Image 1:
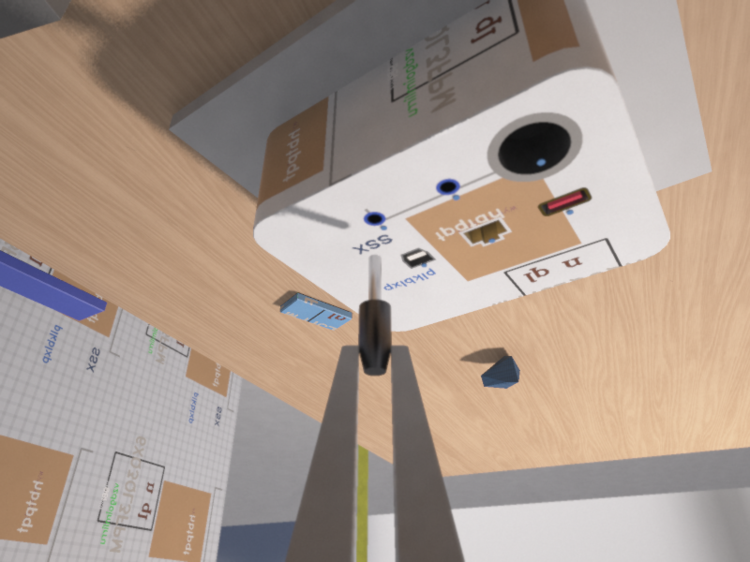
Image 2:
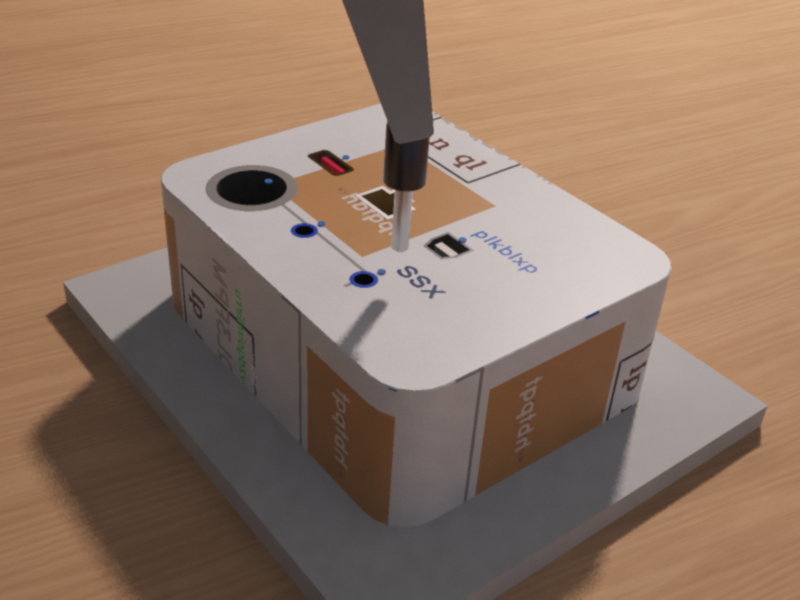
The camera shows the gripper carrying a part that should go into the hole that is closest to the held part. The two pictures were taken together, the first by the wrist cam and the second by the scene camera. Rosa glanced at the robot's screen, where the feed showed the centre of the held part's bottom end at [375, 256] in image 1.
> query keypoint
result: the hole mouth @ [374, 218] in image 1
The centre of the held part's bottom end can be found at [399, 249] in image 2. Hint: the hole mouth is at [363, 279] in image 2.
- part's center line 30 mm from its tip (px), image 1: [375, 344]
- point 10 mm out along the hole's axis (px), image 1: [374, 245]
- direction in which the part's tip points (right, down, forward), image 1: [0.00, -0.85, 0.53]
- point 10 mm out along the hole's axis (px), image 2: [365, 243]
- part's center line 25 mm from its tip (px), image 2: [406, 152]
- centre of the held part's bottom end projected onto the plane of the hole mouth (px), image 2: [397, 279]
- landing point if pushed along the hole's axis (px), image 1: [375, 234]

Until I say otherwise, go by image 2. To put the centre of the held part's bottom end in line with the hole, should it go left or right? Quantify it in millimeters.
left, 8 mm

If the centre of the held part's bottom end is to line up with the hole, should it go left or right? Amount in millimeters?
left, 8 mm

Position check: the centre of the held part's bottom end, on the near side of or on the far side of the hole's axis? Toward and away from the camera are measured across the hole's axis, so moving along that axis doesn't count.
far side

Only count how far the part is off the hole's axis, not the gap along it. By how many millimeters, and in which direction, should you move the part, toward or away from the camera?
1 mm toward the camera

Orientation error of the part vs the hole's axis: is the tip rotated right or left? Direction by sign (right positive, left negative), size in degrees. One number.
0
